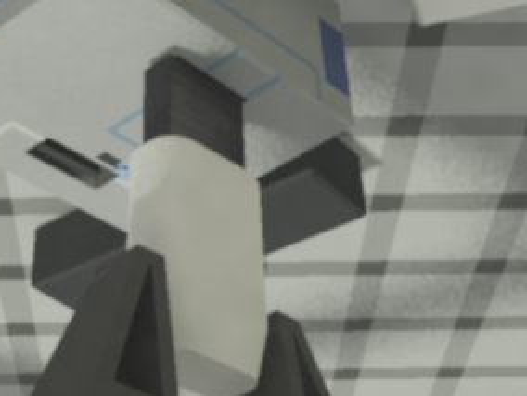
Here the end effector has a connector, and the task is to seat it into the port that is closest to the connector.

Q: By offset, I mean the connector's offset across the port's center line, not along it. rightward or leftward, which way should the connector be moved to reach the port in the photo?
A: rightward
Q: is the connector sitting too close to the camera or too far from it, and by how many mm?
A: too close to the camera, 2 mm
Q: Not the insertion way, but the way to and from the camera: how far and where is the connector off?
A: 2 mm too close to the camera
